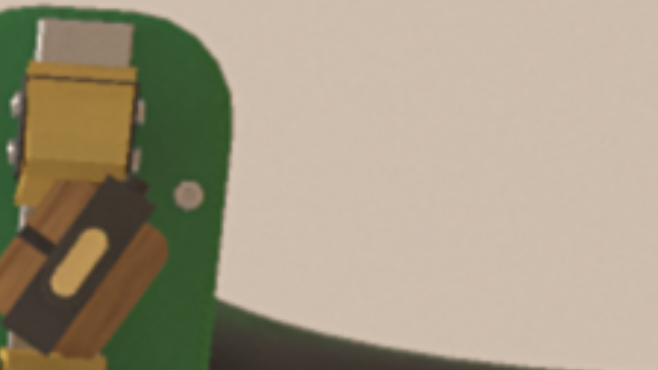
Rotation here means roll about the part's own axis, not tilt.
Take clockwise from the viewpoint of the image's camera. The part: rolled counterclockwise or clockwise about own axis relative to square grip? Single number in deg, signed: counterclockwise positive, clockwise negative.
-30

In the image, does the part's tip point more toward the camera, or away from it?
toward

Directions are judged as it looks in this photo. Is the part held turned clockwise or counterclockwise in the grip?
clockwise

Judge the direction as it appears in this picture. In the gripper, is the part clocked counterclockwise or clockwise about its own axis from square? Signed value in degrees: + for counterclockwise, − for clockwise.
-30

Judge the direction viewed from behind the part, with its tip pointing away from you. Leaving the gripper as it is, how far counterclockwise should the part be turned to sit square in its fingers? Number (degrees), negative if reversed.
-30
